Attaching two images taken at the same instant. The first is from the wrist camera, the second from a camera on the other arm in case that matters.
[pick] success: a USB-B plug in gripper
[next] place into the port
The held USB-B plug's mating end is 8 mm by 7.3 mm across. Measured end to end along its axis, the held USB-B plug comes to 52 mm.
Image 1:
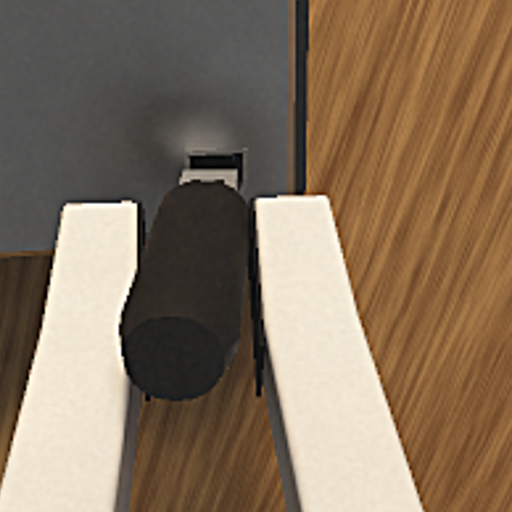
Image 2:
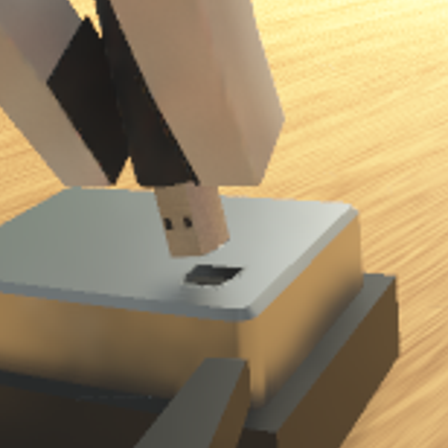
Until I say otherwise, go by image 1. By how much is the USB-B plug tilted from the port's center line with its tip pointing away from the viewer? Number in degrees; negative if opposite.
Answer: 2.2
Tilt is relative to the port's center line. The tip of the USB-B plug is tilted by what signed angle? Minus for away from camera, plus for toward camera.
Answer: -2.2°
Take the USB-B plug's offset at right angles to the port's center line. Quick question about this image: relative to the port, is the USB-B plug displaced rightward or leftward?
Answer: It's displaced leftward.
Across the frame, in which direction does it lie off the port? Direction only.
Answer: left
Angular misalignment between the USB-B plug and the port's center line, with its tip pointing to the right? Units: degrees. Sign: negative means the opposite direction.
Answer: 8.4
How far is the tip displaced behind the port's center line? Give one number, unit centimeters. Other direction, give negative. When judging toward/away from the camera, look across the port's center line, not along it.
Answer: 0.1
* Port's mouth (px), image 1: (216, 177)
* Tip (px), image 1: (211, 193)
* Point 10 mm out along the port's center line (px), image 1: (222, 200)
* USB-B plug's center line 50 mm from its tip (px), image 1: (175, 349)
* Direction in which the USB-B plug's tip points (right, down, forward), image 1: [0.07, -0.46, 0.88]
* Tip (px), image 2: (198, 249)
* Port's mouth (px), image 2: (210, 275)
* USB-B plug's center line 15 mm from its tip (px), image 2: (175, 157)
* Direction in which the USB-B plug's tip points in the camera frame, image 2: [0.17, 0.94, 0.28]
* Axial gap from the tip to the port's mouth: 0.5 cm
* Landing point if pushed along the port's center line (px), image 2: (201, 276)
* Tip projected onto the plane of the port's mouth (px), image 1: (208, 183)
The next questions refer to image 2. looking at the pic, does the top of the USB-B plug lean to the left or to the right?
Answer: left
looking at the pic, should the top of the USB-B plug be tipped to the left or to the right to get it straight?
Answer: right
